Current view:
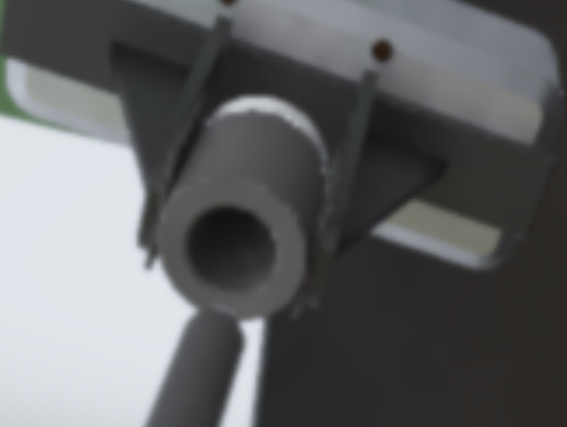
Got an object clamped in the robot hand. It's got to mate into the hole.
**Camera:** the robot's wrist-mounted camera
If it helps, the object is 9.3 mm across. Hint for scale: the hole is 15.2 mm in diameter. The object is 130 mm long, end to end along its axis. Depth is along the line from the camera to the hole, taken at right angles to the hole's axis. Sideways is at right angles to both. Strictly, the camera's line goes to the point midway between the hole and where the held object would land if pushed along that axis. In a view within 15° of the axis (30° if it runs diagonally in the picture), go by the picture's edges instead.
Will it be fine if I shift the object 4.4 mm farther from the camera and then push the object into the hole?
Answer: Yes. It's already straight, so go ahead.
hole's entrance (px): [232, 251]
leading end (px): [226, 304]
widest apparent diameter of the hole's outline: 93 px
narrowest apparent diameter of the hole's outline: 83 px
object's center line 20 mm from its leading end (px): [207, 357]
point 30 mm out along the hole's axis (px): [207, 321]
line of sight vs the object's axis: 23°
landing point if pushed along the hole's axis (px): [250, 233]
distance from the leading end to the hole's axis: 4.8 mm
